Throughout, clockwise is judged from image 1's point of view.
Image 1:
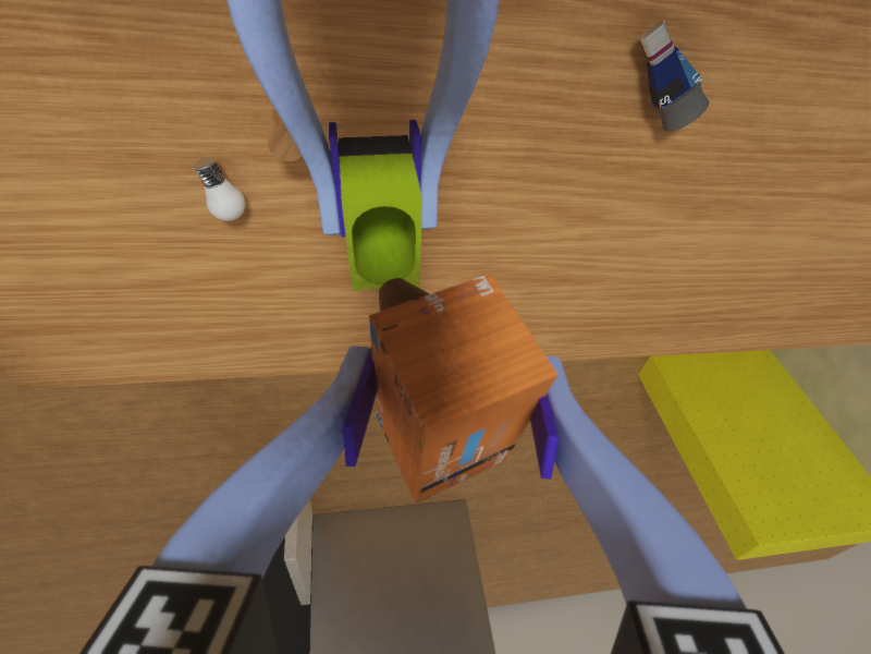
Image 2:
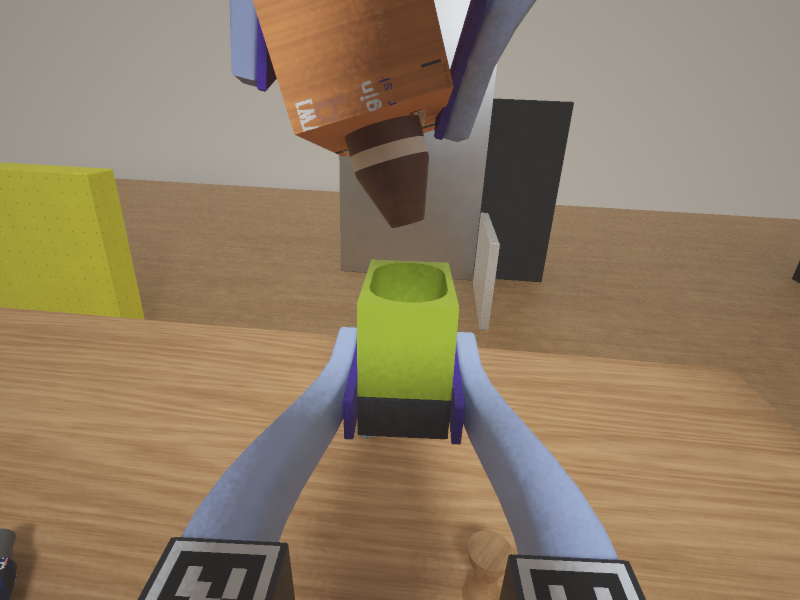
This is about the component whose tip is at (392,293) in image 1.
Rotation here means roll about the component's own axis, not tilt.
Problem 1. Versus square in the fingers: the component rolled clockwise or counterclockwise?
clockwise

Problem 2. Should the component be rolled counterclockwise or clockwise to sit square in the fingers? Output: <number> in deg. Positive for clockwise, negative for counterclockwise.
-5.0

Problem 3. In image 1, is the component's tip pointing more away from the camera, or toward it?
away
